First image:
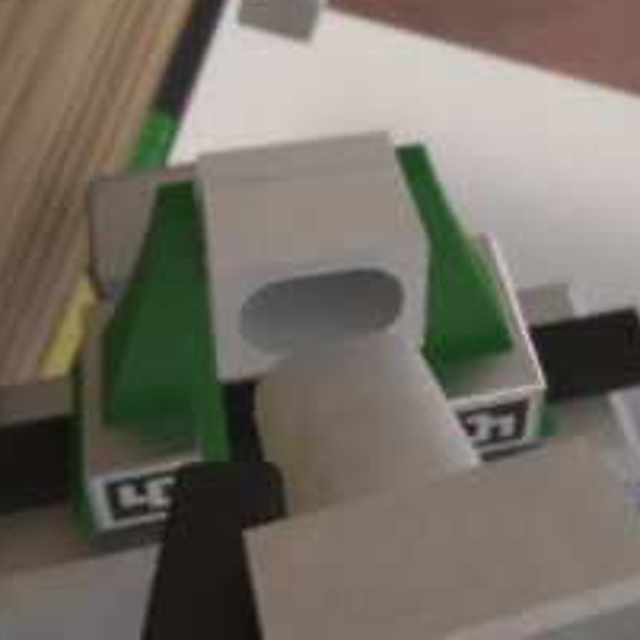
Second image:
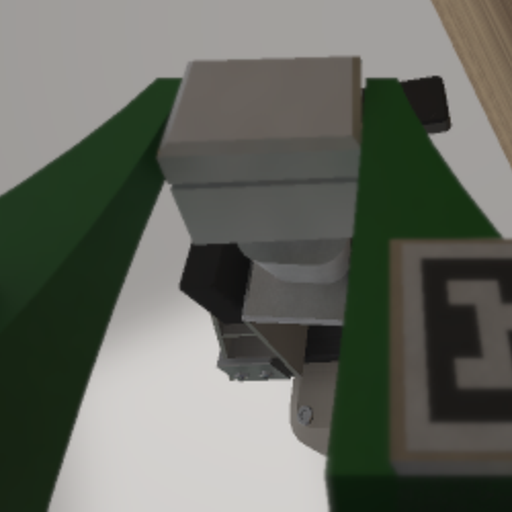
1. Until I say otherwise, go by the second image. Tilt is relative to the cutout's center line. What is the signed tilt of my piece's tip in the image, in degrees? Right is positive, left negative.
-4°

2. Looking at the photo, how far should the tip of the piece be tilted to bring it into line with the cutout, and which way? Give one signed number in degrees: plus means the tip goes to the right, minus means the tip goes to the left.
4°

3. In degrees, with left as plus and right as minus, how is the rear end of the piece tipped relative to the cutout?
-4°

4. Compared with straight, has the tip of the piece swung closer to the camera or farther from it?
closer

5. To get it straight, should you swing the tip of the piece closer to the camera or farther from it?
farther

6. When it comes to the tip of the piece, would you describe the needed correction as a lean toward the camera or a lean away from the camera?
Away
